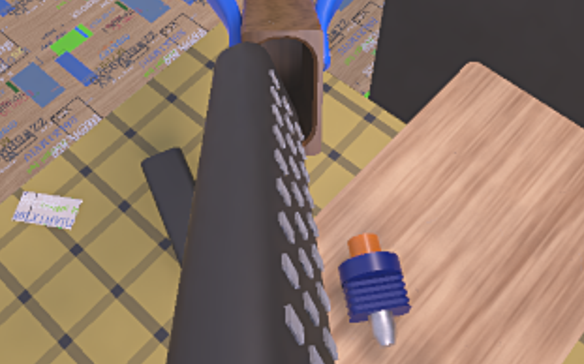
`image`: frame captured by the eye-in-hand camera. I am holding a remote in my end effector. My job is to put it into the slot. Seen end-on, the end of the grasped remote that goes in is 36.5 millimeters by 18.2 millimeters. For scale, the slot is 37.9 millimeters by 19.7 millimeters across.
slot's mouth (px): (283, 96)
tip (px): (257, 95)
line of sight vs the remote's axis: 23.3°
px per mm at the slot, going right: 3.1
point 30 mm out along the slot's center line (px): (287, 139)
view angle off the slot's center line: 23.6°
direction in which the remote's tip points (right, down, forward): [-0.04, -0.47, 0.88]
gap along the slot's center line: 0.1 mm
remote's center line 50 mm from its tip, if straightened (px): (258, 175)
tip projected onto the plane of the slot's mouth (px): (257, 95)
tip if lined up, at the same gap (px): (283, 96)

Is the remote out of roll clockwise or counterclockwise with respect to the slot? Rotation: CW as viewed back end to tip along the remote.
counterclockwise

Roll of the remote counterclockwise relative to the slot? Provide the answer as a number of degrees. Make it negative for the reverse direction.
22.8

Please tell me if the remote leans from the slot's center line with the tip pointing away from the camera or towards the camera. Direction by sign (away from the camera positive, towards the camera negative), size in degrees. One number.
0.0

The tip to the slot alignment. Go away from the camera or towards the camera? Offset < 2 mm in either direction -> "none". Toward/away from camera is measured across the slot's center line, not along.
none

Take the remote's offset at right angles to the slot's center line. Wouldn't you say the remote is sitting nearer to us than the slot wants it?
Yes
